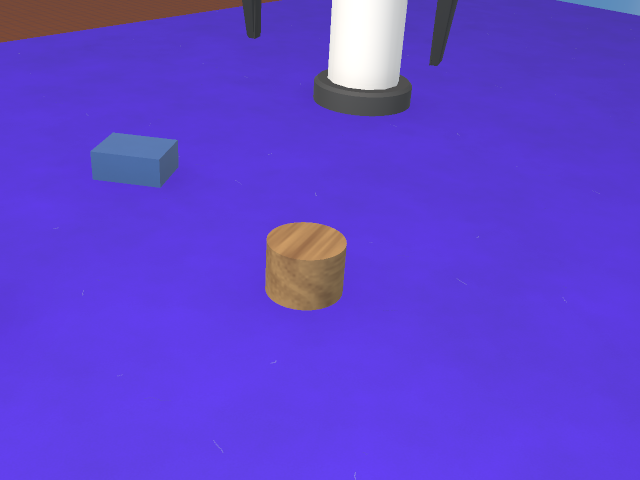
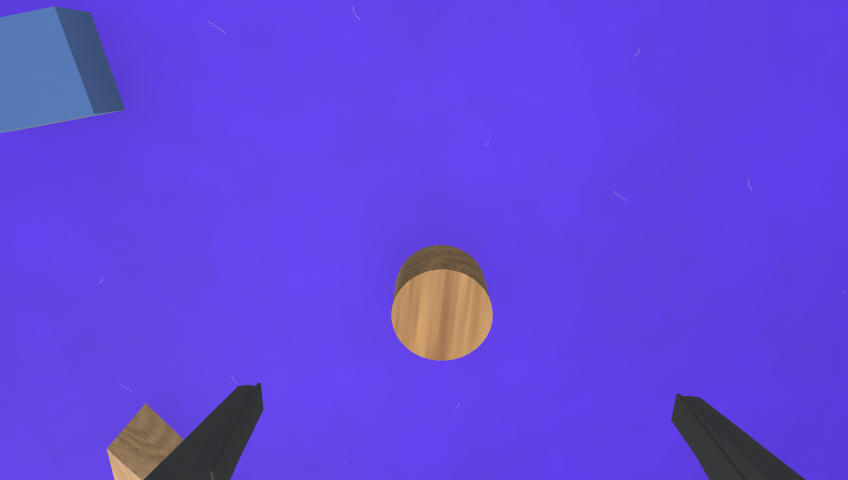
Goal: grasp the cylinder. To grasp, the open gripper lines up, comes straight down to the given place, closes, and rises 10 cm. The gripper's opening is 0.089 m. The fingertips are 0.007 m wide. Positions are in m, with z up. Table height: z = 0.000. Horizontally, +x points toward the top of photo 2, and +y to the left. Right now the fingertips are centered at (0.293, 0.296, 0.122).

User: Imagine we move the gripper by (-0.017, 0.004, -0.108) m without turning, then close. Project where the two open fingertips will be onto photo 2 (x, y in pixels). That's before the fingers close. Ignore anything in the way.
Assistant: (335, 276) and (541, 281)

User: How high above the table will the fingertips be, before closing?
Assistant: 0.014 m

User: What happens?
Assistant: It's held firmly, and lifts cleanly.
